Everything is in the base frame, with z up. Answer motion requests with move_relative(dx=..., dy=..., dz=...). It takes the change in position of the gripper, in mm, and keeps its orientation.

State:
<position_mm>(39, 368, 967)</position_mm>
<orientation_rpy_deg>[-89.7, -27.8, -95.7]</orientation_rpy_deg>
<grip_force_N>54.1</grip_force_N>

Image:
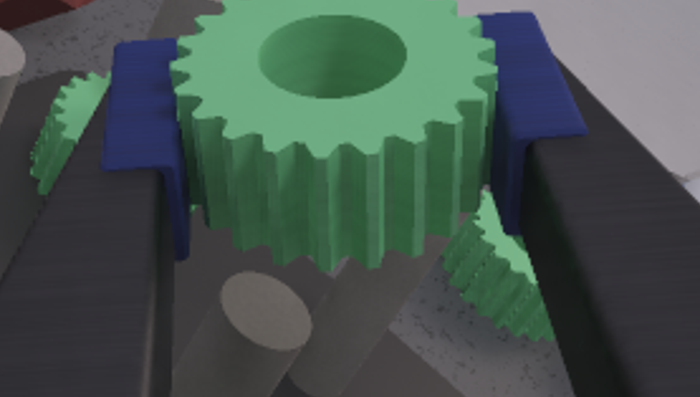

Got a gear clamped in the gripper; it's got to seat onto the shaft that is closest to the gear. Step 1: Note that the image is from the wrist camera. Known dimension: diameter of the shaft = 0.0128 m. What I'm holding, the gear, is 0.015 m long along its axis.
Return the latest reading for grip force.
54.1 N

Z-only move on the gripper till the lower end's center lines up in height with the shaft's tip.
move_relative(dx=0, dy=0, dz=-25)
